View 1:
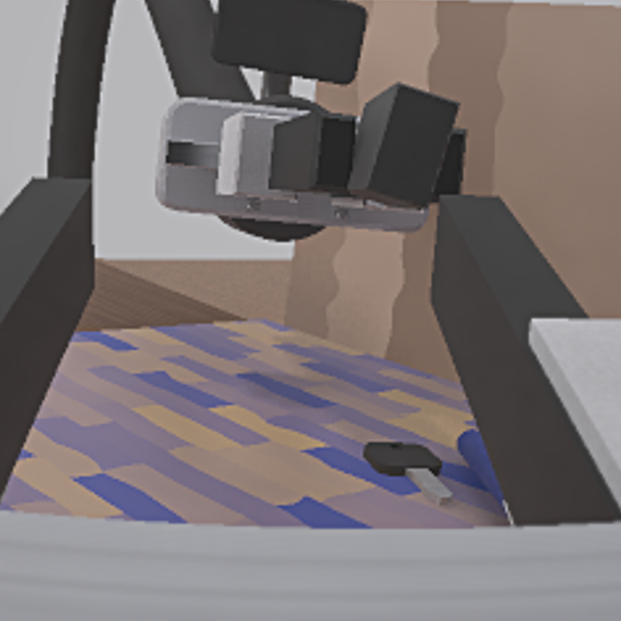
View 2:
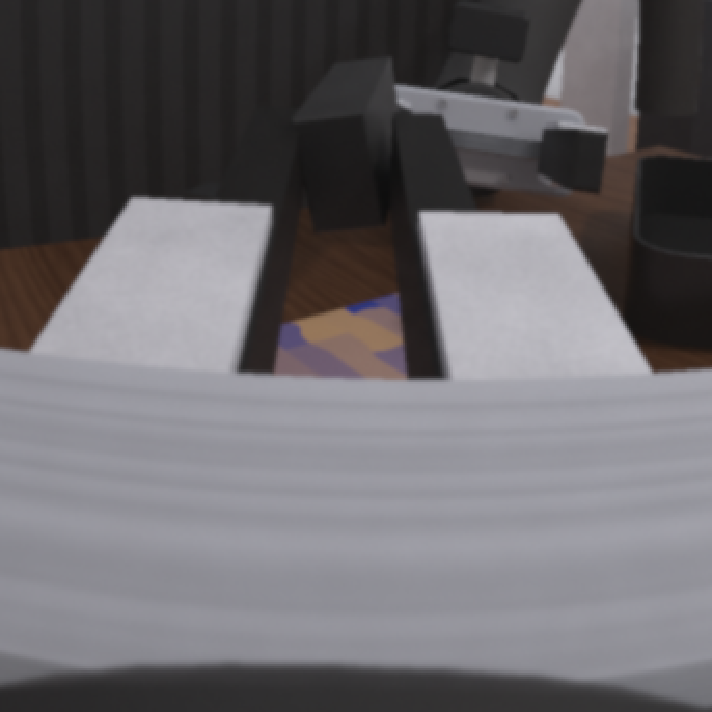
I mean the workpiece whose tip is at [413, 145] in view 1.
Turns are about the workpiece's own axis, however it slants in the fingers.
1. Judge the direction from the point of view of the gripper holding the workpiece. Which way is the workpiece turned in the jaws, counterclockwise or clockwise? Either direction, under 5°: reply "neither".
counterclockwise
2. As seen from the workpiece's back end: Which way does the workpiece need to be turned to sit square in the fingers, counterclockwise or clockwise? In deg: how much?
clockwise, 12°
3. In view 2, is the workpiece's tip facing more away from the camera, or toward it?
away
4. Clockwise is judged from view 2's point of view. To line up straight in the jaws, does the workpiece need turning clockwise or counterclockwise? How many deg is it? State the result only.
clockwise, 12°
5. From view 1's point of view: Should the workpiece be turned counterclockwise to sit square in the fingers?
yes
